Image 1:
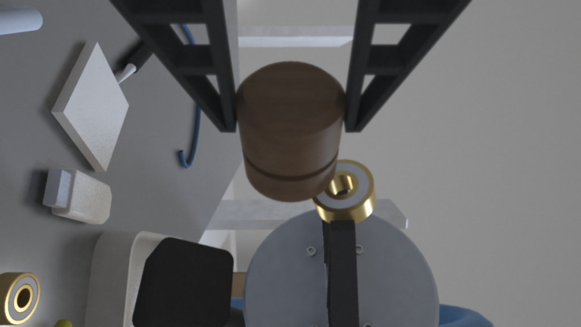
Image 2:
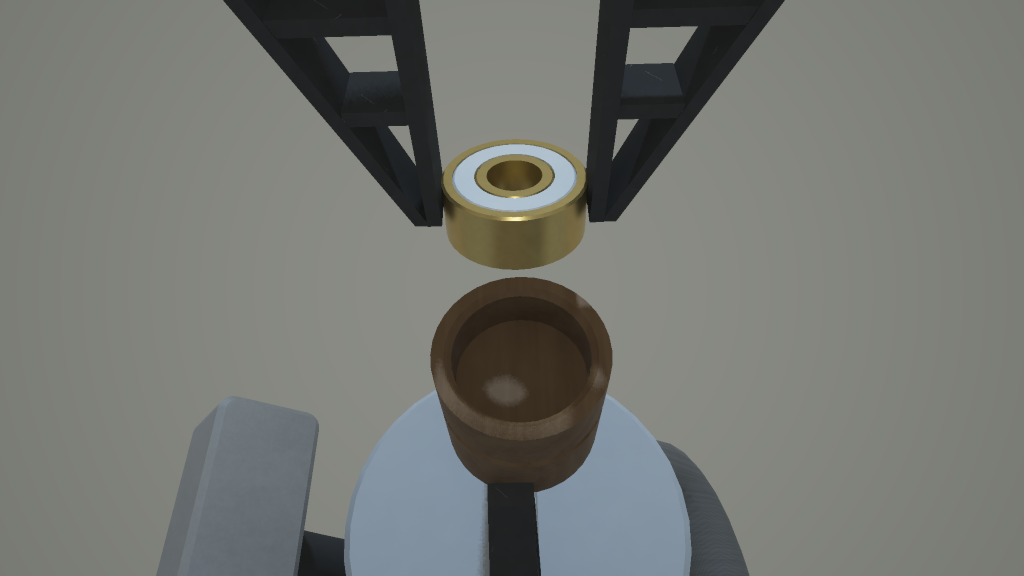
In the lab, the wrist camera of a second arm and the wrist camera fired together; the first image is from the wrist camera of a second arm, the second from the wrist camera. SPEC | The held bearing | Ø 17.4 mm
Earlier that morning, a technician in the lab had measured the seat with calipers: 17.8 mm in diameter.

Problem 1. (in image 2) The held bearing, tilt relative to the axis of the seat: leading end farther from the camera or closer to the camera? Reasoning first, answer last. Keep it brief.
If it were straight, the held bearing would be seen about 38° from end-on
It's seen about 53° from end-on
Its rear end leans 53 - 38 = 15° farther from the camera, so its leading end points closer to the camera
Final answer: closer
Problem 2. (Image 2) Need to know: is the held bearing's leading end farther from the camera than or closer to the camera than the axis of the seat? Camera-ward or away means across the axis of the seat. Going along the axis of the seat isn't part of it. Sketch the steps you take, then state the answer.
Image 2: leading end at (515, 224), seat at (521, 352)
Image 1: leading end at (341, 184), seat at (290, 164)
Let g be the gap along the axis, d the offset away from image 2's camera, and s the offset to the right in image 2
s ≈ -0.3 mm
In image 2 it looks 16.0 mm out along the axis: 0.46 g + 0.89 d = 16.0
In image 1 it looks 5.5 mm out along the axis: 0.63 g - 0.78 s = 5.5
Solving: g = 8.4 mm, d = 13.7 mm
Final answer: farther
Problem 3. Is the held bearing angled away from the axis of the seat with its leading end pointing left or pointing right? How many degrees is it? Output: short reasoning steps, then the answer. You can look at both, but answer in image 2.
Leading end at (515, 224)
10 mm back along its center line: (513, 154)
If it were straight, that would be at (514, 169)
The difference has a component of 0.1 px right
At about 8.78 px/mm, that's 0.1 / 8.78 = 0.0 mm
Its rear end leans asin(0.0 / 10) = 0° that way
Final answer: 0°
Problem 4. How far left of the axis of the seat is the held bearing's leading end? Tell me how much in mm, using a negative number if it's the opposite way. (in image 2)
0.3
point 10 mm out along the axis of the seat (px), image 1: (290, 187)
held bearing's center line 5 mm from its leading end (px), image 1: (343, 194)
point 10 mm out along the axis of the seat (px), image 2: (520, 311)
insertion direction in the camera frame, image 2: [0.02, 0.54, 0.84]
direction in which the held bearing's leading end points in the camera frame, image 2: [0.02, 0.74, 0.67]
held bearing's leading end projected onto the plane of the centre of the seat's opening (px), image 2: (516, 263)
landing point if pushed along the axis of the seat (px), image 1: (344, 165)
